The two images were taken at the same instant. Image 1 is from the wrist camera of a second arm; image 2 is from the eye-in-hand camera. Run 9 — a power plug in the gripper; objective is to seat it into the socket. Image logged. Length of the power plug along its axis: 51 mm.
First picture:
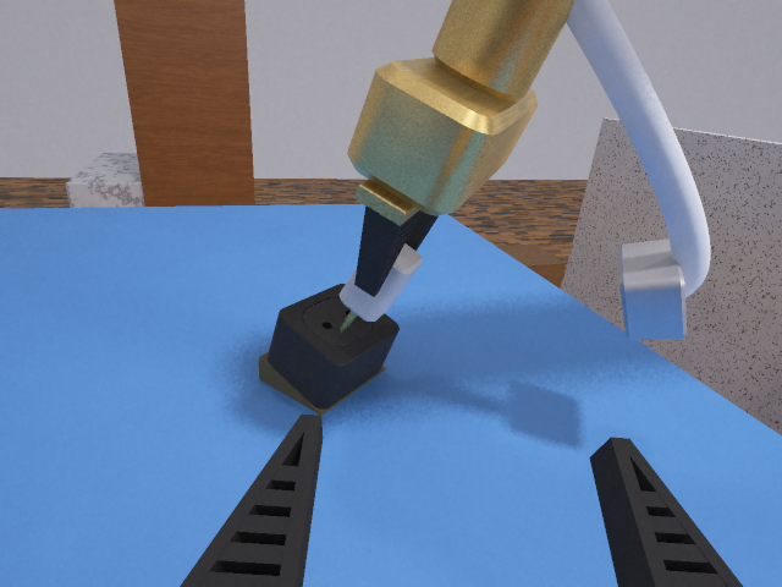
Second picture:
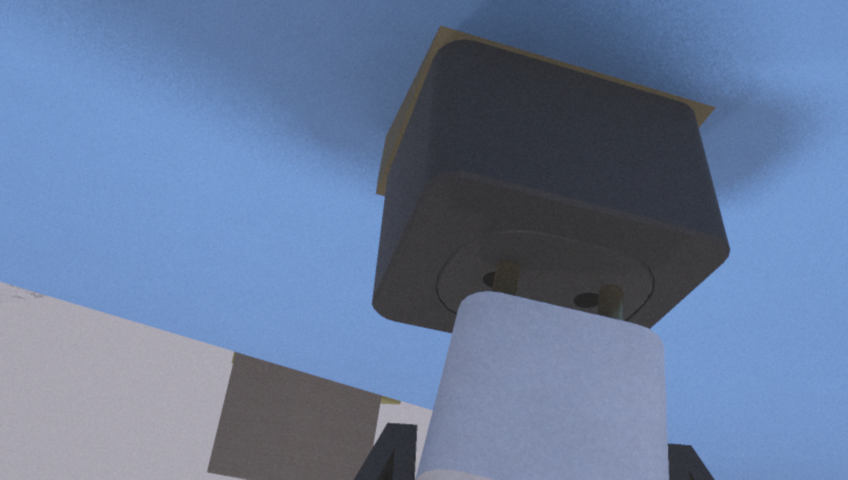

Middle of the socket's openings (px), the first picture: (338, 319)
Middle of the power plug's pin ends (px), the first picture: (349, 324)
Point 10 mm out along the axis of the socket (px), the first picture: (343, 305)
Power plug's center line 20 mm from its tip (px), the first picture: (368, 297)
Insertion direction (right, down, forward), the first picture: [-0.33, 0.76, 0.57]
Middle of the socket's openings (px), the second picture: (543, 290)
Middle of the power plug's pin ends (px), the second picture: (559, 279)
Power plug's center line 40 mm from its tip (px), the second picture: (537, 473)
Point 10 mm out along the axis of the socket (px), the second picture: (545, 335)
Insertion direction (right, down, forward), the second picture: [0.06, -0.79, 0.61]
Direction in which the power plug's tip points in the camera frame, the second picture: [0.22, -0.65, 0.73]
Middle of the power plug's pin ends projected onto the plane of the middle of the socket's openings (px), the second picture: (558, 269)
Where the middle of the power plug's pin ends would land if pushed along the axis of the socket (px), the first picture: (348, 327)

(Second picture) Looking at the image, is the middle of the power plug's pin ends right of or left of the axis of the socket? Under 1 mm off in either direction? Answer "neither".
Right

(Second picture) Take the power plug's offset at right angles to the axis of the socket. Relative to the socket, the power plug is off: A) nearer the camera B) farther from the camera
A

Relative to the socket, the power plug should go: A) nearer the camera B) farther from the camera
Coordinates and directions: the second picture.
B

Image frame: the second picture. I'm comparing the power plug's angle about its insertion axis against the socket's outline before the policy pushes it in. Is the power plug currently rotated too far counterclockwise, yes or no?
Yes.

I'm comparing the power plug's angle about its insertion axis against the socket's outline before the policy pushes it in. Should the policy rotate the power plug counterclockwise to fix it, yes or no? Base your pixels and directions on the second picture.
No.

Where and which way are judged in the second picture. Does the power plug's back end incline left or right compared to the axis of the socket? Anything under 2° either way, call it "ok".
Left

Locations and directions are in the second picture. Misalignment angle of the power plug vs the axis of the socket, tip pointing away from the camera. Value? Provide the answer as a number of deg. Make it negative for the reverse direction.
11.3

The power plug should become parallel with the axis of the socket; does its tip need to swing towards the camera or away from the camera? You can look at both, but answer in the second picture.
Towards
